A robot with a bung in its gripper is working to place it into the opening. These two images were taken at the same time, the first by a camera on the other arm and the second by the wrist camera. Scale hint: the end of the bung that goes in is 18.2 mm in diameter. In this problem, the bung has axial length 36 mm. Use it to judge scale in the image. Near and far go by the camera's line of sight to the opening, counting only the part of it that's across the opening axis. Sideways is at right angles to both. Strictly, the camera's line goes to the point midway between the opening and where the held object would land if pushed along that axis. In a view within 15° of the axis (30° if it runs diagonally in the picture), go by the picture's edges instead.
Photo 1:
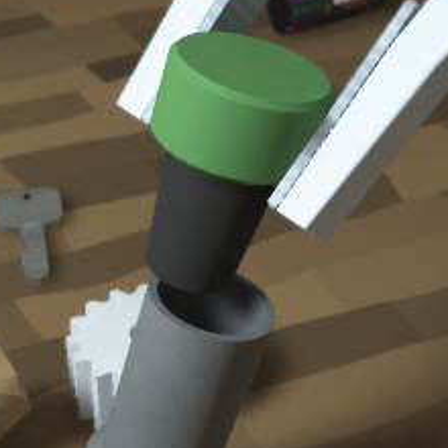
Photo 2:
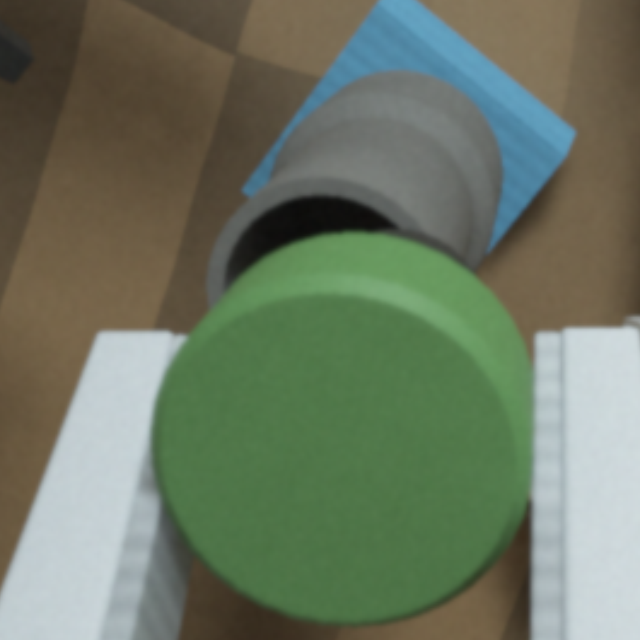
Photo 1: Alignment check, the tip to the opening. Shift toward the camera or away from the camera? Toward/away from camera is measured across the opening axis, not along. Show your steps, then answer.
Photo 1: tip at x=189, y=267, opening at x=212, y=300
Photo 2: tip at x=401, y=311, opening at x=327, y=297
Let g be the gap along the axis, d the offset away from photo 1's camera, and s the offset to the right in photo 1
s ≈ -5.4 mm
In photo 1 it looks 4.0 mm out along the axis: 0.85 g + 0.52 d + 0.01 s = 4.0
In photo 2 it looks 6.3 mm across the axis (right is positive): 0.92 d - 0.4 s = 6.3
Solving: g = 2.0 mm, d = 4.5 mm
Final answer: toward
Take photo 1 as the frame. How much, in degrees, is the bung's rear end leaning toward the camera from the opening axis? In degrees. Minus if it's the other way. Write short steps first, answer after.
Tip at x=189, y=267
30 mm back along its center line: x=242, y=101
If it were straight, that would be at x=242, y=101
The difference has a component of 0.0 px toward the camera
At about 2.55 px/mm, that's 0.0 / 2.55 = 0.0 mm
Its rear end leans asin(0.0 / 30) = 0° that way
Final answer: 0
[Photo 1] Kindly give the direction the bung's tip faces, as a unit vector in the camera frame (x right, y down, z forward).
[-0.21, 0.74, 0.64]
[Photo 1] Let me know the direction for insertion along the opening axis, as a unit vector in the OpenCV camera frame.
[-0.21, 0.74, 0.64]
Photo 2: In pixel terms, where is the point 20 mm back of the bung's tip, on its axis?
x=371, y=385
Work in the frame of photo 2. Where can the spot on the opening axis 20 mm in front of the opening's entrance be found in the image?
x=284, y=367
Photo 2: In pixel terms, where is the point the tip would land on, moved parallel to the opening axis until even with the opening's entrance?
x=403, y=305
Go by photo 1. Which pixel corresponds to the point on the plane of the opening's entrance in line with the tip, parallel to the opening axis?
x=186, y=276
